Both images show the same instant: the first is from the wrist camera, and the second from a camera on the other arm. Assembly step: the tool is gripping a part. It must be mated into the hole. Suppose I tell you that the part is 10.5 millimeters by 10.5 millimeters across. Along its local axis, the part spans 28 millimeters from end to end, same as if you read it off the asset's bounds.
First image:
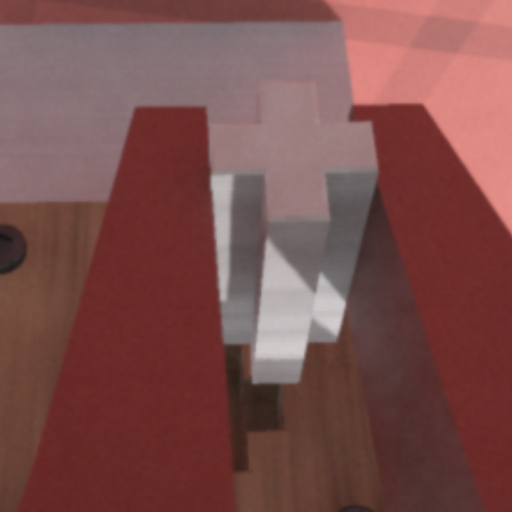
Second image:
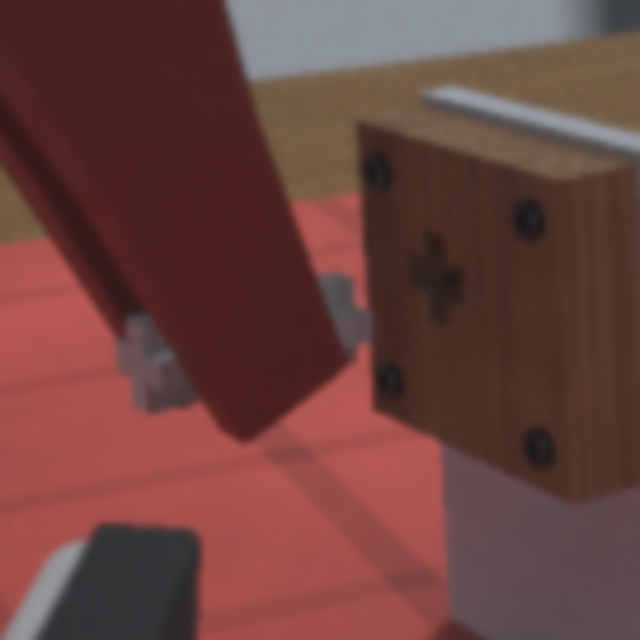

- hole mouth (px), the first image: (220, 404)
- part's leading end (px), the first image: (271, 322)
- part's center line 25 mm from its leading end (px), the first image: (289, 171)
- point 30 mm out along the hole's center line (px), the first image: (233, 249)
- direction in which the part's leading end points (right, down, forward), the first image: [0.01, 0.62, 0.79]
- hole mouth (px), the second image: (435, 279)
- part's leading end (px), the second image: (349, 316)
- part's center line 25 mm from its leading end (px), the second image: (161, 361)
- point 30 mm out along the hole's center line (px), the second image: (212, 332)
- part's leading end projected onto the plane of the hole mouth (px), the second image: (418, 299)
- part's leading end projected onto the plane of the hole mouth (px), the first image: (264, 366)

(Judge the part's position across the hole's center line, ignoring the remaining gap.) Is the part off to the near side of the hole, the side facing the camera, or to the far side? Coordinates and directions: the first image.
far

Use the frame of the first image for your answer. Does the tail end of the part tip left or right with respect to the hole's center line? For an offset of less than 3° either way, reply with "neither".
neither

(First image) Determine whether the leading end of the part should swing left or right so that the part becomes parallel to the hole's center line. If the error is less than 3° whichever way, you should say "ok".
ok

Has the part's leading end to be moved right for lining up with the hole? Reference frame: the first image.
no

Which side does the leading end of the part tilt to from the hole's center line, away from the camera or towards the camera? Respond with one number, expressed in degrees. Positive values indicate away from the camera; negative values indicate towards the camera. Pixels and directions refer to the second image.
1
